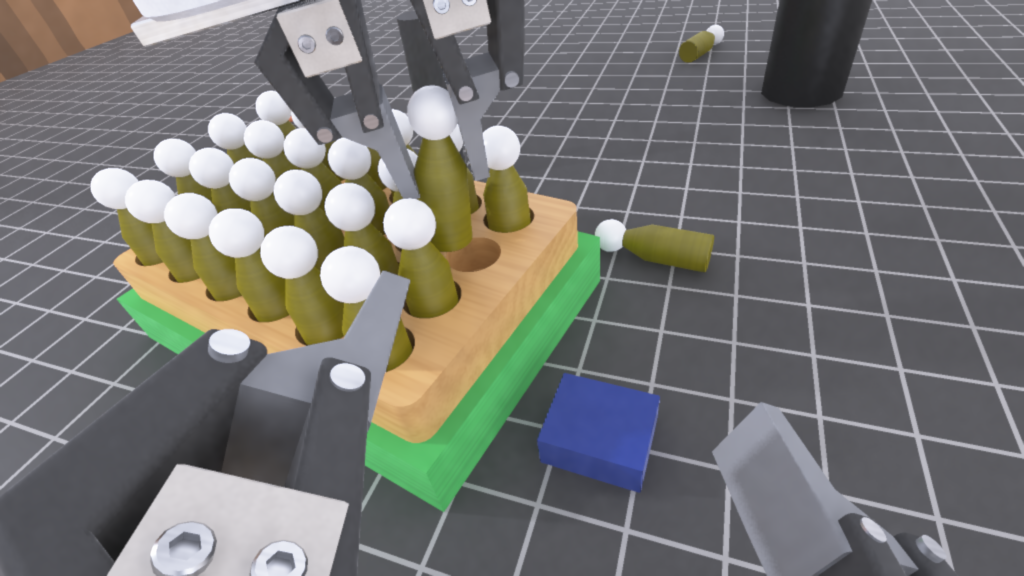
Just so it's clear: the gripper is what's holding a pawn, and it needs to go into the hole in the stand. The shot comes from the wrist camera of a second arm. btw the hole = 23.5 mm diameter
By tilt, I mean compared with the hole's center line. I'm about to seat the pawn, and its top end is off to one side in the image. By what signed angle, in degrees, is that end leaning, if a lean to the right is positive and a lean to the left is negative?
6°
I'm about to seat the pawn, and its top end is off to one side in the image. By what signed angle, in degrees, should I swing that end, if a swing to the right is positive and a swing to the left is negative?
-6°
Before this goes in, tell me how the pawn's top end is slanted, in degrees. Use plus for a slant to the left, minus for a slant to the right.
-6°
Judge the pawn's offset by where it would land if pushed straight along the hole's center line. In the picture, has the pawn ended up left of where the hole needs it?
Yes
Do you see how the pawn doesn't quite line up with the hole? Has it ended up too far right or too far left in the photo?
It's ended up too far left.
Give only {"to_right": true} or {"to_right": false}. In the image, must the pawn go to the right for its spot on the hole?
{"to_right": true}
